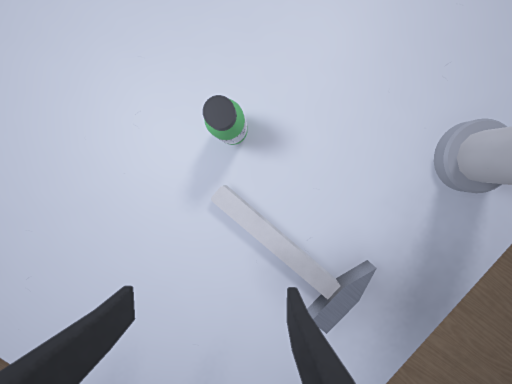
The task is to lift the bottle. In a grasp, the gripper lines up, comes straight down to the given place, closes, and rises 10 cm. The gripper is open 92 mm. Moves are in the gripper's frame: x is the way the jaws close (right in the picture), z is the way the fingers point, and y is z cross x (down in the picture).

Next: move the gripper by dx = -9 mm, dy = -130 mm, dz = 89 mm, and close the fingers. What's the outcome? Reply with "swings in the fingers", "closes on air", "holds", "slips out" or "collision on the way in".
holds

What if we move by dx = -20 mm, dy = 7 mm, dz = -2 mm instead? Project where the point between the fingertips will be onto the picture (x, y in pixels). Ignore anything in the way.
(176, 317)

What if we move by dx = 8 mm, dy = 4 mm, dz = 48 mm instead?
(232, 274)

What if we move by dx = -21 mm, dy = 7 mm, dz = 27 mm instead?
(189, 291)

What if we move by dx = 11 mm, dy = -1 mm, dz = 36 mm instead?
(234, 276)

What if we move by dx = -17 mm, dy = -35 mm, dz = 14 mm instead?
(187, 241)

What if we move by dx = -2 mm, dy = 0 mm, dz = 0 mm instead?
(206, 304)

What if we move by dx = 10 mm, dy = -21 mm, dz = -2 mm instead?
(225, 273)

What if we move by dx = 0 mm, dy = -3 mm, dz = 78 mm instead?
(227, 253)
